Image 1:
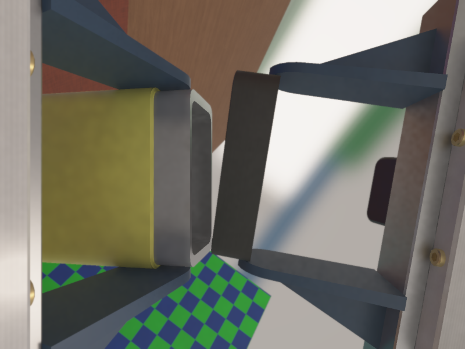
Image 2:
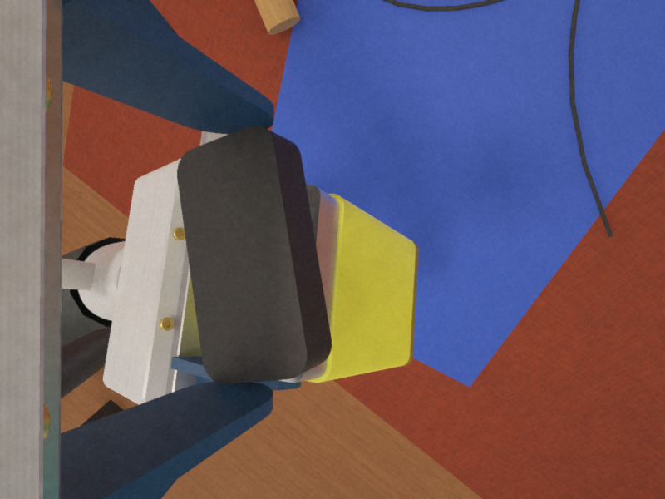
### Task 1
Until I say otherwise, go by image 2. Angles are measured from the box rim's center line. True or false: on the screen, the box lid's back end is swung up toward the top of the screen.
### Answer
False
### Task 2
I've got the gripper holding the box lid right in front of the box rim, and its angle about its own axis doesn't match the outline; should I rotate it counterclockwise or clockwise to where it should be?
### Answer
Rotate it 11° clockwise.
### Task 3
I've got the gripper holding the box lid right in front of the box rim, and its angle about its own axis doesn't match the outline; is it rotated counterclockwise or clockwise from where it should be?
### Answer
It's rotated 11° counterclockwise from where it should be.
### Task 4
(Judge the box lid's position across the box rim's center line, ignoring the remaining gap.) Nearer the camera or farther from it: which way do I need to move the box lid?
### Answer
Farther from it.
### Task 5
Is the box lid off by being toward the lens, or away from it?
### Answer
Toward the lens, 2.5 mm.
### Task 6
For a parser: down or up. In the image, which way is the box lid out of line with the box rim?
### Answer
up
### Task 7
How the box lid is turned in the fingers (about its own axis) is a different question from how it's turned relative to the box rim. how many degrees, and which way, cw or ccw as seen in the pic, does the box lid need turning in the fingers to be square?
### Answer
11° cw
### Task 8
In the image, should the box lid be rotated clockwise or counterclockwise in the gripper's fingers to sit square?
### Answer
clockwise
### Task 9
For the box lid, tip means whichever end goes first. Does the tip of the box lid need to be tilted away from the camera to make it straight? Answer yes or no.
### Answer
no
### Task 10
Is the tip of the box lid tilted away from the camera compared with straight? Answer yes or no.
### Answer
yes
